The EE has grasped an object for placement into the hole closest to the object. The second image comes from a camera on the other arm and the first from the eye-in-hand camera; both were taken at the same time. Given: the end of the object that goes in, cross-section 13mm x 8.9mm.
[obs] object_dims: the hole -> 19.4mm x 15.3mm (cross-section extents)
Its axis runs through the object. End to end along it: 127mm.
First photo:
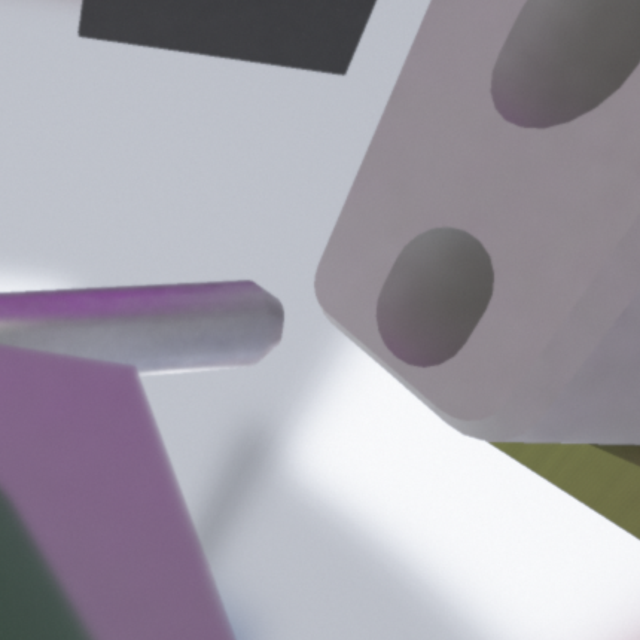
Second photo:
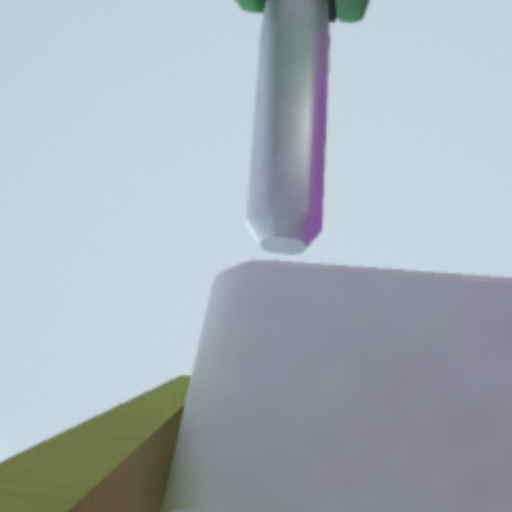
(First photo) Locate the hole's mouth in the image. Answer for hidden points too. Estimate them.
(428, 297)
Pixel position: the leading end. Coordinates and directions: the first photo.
(272, 321)
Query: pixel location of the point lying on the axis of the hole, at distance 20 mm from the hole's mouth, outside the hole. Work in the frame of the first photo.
(295, 287)
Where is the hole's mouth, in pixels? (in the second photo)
(317, 317)
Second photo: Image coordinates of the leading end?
(283, 246)
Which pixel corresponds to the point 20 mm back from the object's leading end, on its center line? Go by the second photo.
(288, 145)
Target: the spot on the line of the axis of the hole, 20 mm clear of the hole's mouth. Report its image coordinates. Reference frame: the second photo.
(335, 209)
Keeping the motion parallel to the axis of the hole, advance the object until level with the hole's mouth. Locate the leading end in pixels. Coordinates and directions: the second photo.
(266, 333)
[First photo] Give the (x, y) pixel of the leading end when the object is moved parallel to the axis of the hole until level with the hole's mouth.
(369, 328)
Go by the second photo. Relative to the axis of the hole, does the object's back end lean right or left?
left
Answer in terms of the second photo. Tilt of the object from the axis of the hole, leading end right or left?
right
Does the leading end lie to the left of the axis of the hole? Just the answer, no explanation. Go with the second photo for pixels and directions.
yes
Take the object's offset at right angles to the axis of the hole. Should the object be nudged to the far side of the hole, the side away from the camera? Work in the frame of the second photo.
No
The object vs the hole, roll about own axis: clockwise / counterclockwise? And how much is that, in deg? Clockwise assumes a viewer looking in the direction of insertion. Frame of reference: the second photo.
13.8 degrees counterclockwise
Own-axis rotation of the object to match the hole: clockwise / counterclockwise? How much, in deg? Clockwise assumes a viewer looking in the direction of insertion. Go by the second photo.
13.8 degrees clockwise
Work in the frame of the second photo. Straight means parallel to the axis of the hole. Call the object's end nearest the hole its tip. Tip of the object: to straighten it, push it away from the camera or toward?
Toward
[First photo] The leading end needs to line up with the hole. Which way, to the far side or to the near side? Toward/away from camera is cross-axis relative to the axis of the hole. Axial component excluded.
near side
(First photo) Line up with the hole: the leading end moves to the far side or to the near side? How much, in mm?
10 mm to the near side
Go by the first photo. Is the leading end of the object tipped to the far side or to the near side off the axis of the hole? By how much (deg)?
0.6 degrees to the far side
